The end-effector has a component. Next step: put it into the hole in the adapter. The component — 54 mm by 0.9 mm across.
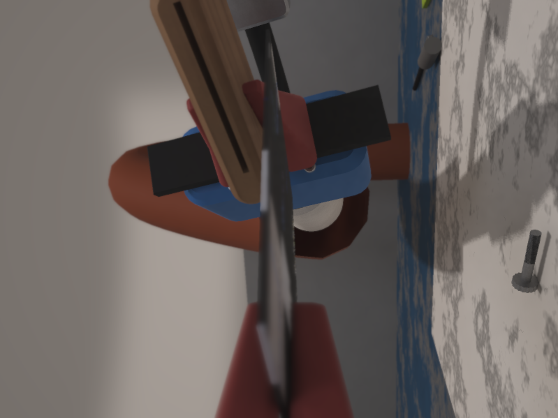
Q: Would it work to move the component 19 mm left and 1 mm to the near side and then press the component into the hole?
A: Not yet. Tilt the component's back end 3° to the near side, pivoting on its leading end. Roll it 10° counterclockwise, as seen from its back end. Then make that move, and guide it straight in.

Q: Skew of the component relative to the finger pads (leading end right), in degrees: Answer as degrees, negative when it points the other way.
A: -2

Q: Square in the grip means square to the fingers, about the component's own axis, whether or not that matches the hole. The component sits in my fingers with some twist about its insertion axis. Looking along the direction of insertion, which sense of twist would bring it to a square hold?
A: Clockwise

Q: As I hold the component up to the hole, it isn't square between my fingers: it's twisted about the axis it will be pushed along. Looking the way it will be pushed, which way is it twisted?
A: Counterclockwise

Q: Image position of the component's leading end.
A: x=280, y=123

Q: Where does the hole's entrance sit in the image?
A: x=215, y=97

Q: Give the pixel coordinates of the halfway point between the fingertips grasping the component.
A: x=286, y=308

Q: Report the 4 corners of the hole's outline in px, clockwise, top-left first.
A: x=173, y=4, x=180, y=2, x=249, y=171, x=243, y=172

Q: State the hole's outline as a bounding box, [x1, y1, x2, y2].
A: [173, 2, 249, 172]

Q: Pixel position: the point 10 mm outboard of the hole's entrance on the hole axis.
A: x=211, y=113

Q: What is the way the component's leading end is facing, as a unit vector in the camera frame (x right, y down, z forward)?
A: [-0.01, -0.66, 0.75]

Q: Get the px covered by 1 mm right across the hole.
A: 3.5

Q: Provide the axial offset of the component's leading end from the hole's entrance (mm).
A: 9

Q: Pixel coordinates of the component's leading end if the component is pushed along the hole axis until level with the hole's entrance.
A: x=280, y=108

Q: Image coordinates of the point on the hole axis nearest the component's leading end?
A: x=212, y=112

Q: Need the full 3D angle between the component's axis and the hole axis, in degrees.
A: 3
